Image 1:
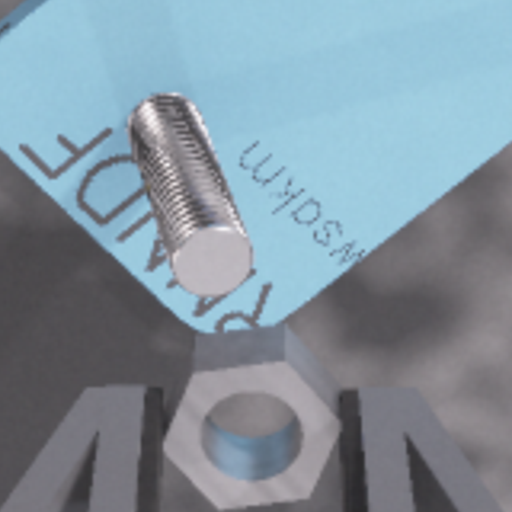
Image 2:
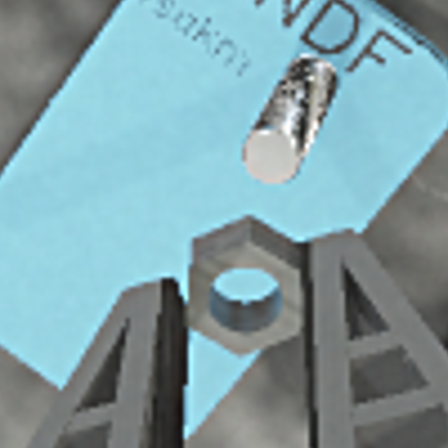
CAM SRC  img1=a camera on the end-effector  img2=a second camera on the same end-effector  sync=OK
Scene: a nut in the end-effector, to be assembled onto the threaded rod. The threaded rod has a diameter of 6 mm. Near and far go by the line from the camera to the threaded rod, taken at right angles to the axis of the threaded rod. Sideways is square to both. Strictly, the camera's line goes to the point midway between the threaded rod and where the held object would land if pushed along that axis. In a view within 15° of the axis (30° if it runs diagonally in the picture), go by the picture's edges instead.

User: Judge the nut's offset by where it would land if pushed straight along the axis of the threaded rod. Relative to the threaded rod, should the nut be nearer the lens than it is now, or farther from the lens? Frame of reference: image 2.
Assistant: Nearer
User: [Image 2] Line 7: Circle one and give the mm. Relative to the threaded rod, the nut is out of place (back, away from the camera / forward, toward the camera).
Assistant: Back, away from the camera, 1 mm
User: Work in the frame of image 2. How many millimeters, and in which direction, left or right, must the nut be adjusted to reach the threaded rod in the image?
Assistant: 2 mm, left
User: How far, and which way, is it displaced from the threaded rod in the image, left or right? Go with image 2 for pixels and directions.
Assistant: 2 mm right
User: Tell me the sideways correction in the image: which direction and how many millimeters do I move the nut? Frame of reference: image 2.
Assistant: Left, 2 mm
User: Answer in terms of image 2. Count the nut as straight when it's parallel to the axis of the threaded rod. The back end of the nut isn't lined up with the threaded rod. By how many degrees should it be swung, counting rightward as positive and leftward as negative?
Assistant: -13°
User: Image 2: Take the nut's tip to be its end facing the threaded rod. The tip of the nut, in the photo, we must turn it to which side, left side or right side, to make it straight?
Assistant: right
